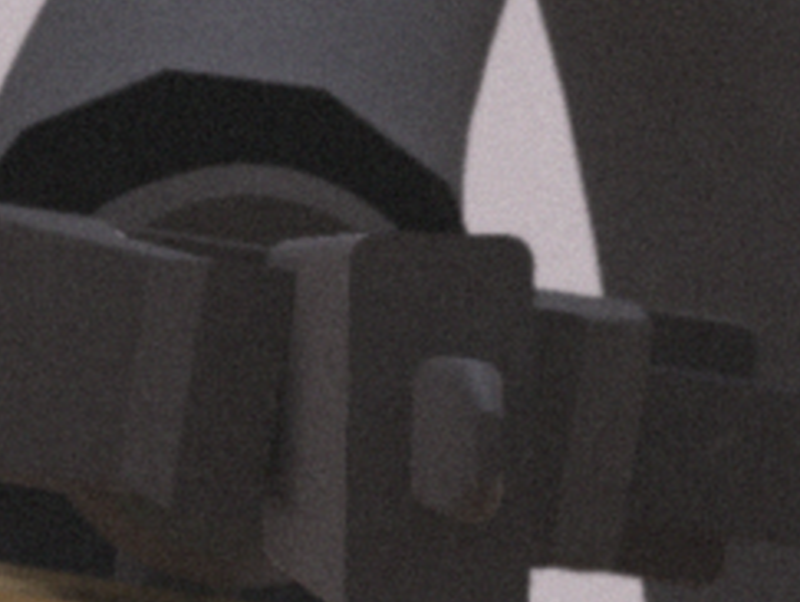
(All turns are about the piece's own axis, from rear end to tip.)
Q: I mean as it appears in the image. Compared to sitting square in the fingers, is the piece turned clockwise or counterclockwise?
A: counterclockwise

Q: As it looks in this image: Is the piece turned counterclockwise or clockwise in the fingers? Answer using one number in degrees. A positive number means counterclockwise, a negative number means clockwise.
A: 8
